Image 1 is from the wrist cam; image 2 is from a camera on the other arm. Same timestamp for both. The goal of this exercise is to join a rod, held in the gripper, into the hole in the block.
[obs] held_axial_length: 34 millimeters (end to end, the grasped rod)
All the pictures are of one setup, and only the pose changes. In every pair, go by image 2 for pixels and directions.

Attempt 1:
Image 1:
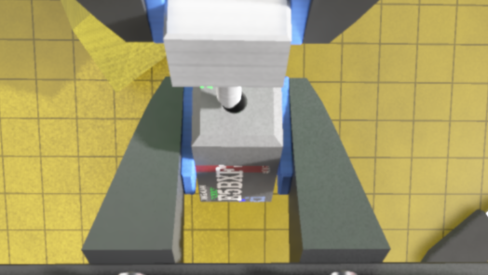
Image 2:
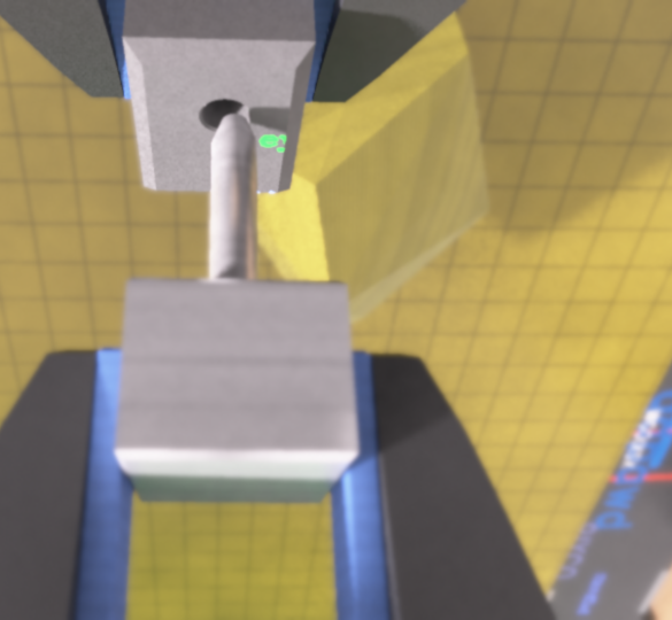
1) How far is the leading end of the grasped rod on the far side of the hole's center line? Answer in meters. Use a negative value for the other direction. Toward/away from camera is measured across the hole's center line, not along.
-0.001
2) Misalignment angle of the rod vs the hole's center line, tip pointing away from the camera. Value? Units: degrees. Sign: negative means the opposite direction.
0
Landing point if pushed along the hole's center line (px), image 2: [234, 112]

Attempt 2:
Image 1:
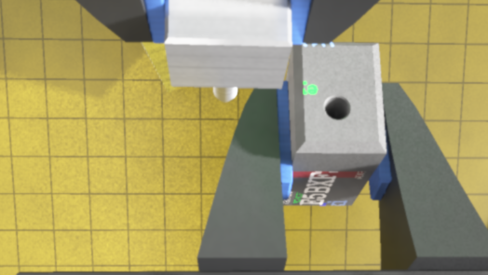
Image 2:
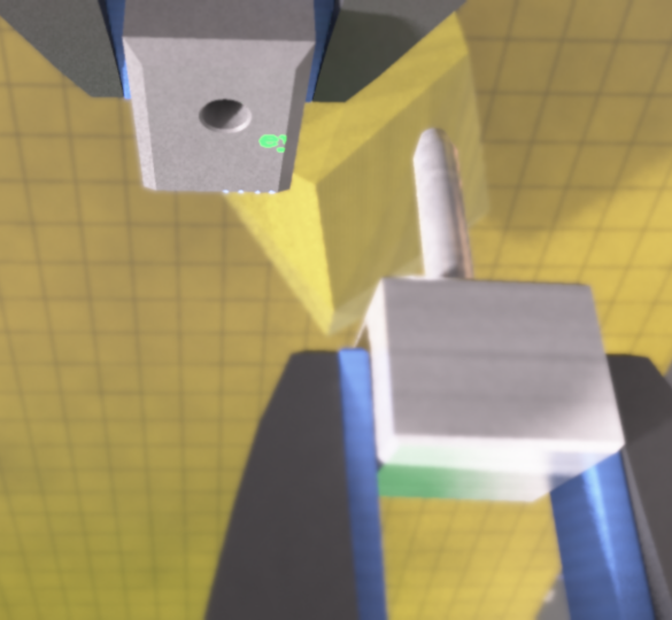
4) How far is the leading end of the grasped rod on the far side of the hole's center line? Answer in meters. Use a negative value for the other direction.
0.006
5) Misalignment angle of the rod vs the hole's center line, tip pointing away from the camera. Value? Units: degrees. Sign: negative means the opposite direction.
2
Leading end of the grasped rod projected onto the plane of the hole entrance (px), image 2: [433, 134]
